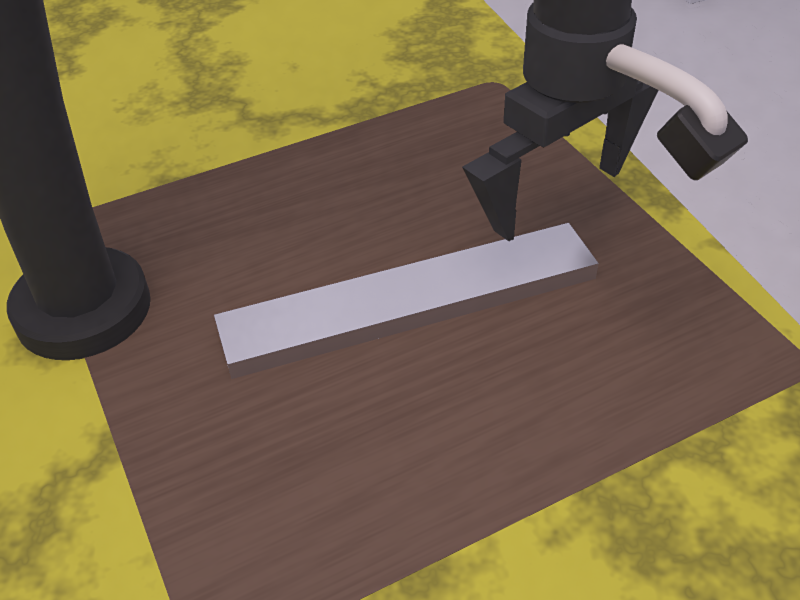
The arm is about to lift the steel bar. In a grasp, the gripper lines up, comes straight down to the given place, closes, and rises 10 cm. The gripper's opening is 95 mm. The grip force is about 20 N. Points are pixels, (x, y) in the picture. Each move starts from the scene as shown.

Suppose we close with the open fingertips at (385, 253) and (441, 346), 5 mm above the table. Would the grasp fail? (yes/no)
no

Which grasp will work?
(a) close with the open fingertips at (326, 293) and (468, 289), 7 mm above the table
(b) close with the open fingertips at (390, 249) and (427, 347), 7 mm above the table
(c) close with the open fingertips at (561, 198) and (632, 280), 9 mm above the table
(b)

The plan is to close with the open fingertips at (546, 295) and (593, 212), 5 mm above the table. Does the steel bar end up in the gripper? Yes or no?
No
